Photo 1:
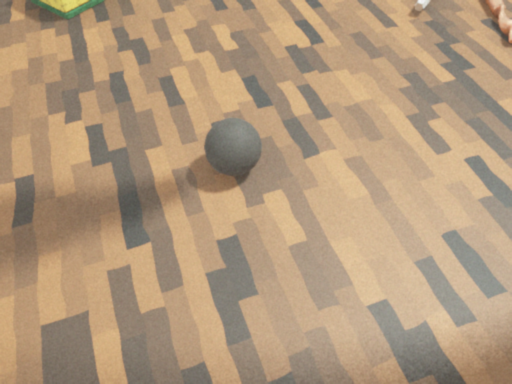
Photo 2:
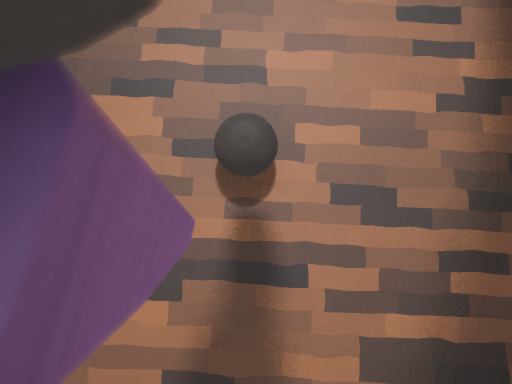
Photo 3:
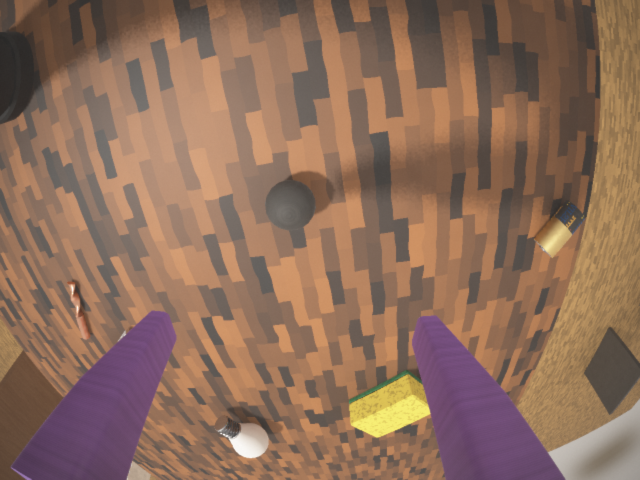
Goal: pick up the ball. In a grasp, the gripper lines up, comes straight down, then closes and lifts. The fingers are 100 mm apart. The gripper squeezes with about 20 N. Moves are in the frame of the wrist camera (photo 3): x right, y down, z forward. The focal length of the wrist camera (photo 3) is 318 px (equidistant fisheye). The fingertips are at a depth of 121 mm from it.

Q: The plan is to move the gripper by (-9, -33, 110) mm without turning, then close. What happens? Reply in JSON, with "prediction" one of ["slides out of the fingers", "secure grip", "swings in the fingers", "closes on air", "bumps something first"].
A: {"prediction": "closes on air"}

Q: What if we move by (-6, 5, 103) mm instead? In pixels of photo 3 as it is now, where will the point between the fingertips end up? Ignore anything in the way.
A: (295, 297)

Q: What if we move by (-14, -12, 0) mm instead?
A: (253, 302)

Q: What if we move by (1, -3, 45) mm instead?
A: (299, 301)

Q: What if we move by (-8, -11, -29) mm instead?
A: (255, 323)

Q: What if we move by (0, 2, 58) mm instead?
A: (299, 306)

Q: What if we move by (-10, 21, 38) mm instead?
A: (279, 348)

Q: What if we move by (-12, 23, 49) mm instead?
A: (277, 345)

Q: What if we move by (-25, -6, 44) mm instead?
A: (250, 295)
